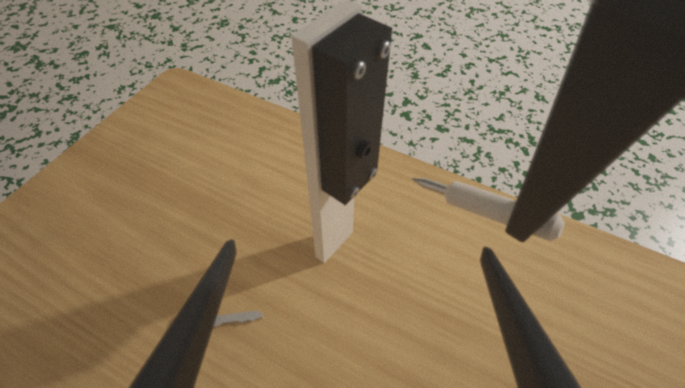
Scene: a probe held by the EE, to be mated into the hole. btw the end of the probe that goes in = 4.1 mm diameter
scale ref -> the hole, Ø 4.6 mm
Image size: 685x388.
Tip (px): (411, 178)
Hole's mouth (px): (367, 151)
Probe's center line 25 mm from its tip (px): (468, 198)
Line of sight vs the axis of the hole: 68.2°
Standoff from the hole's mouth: 22.3 mm
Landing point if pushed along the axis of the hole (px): (368, 152)
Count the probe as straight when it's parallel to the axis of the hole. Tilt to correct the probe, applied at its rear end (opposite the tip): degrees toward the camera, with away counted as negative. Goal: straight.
-14.0°
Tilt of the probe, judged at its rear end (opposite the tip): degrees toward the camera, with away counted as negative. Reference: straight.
14.0°
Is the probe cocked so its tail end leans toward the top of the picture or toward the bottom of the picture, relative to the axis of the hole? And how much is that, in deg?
Up, 10.0°
